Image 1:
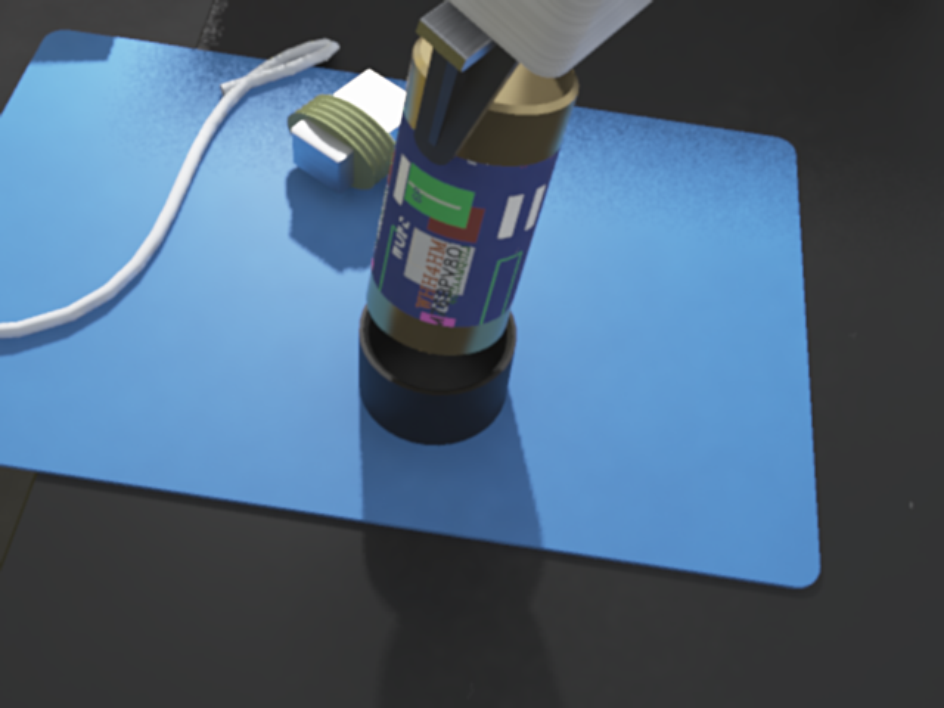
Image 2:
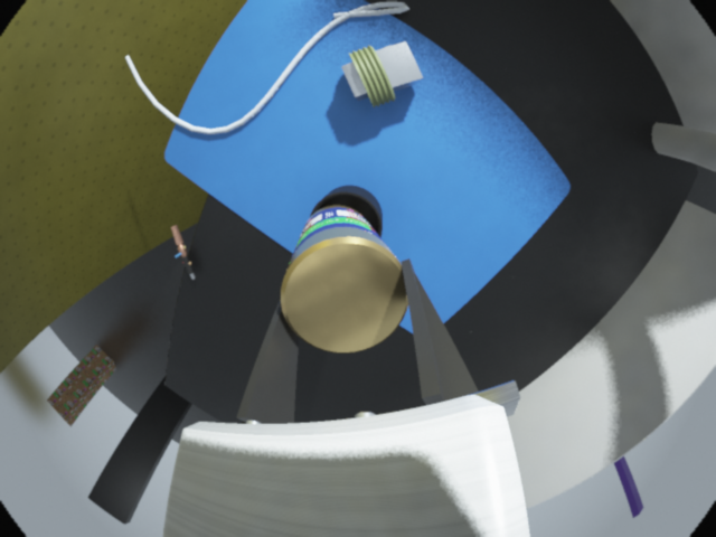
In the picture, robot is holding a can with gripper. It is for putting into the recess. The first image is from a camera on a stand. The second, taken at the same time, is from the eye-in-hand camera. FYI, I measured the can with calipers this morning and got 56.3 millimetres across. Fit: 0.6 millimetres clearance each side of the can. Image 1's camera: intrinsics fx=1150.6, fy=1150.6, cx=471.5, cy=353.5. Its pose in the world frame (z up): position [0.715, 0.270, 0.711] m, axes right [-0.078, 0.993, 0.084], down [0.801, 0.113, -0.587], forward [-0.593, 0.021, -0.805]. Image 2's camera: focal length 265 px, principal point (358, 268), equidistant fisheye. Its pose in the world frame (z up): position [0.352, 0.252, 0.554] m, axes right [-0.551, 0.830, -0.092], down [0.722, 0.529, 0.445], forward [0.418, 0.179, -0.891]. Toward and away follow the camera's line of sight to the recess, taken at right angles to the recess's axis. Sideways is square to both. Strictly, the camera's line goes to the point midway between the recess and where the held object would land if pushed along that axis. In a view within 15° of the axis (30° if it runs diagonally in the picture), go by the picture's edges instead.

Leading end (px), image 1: (436, 309)
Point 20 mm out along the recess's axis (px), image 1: (441, 298)
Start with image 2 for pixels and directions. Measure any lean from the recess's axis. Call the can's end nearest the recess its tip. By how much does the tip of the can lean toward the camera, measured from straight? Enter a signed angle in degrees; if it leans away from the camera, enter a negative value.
-11°
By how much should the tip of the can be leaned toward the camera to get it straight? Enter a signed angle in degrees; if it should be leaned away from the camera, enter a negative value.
11°
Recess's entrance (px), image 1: (438, 329)
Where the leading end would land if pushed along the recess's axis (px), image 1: (433, 338)
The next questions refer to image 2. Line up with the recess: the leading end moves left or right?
Right
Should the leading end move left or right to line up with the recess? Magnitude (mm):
Right, 2.4 mm
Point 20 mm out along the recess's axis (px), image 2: (341, 236)
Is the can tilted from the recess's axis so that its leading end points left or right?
Left
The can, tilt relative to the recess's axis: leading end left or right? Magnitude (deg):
Left, 8°
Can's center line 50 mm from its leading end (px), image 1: (461, 206)
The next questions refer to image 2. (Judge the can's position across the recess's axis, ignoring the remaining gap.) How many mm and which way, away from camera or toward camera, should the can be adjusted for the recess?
4.5 mm toward the camera.
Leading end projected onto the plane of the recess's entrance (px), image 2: (340, 232)
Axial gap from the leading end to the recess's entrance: 19.2 mm
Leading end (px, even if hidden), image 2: (336, 239)
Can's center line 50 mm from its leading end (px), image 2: (339, 259)
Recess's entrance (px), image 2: (344, 228)
